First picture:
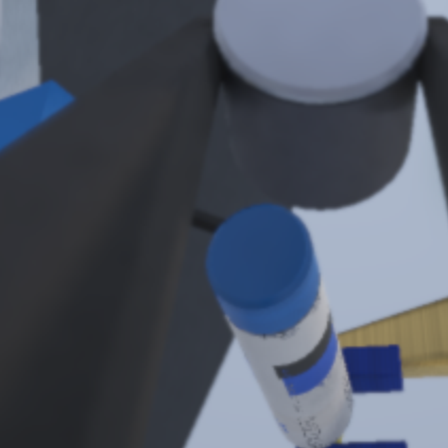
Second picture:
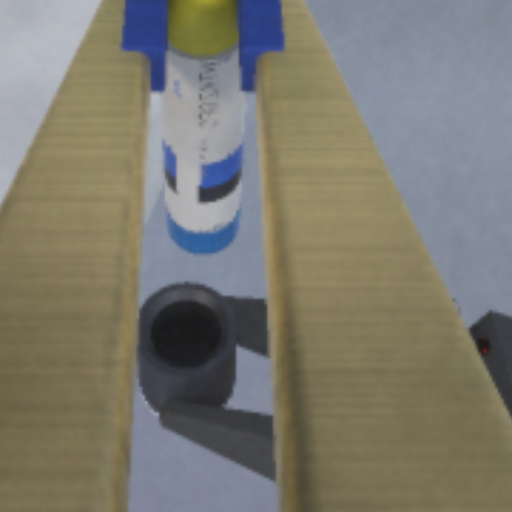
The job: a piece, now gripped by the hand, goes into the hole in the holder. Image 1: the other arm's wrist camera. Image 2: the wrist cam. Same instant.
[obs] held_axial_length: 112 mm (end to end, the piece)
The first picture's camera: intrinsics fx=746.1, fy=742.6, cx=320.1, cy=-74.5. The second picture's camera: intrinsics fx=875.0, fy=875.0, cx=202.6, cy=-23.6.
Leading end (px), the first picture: (258, 251)
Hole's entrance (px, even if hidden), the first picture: (320, 126)
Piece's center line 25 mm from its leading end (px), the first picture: (282, 316)
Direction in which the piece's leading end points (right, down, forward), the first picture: [-0.12, -0.76, -0.64]
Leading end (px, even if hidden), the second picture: (203, 223)
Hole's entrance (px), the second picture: (185, 327)
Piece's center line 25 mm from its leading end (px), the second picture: (203, 164)
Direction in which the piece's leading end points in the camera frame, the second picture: [0.00, 0.72, 0.69]
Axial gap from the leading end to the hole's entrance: 28 mm
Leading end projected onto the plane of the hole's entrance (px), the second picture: (203, 291)
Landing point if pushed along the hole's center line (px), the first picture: (247, 153)
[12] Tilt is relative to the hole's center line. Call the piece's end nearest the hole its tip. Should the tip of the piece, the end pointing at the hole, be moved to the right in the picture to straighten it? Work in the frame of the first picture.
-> Yes
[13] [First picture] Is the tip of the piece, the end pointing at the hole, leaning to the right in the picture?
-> No
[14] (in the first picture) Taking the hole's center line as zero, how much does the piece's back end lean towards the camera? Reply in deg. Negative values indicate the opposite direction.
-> +1
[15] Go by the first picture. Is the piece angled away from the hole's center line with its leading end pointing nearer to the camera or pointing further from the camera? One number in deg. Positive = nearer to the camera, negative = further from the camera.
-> -1
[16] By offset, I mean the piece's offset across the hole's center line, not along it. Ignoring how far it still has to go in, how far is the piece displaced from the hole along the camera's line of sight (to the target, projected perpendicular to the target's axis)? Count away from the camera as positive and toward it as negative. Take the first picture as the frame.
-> -4 mm
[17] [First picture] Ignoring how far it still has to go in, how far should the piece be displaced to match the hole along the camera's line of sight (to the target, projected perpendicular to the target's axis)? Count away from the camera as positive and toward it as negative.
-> +4 mm
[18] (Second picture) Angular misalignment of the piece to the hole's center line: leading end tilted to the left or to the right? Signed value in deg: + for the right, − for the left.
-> 0
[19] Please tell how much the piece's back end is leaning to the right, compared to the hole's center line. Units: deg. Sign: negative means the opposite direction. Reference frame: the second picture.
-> 0
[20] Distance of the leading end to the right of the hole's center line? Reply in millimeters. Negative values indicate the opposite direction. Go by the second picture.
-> +5
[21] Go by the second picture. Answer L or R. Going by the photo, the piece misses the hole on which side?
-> R
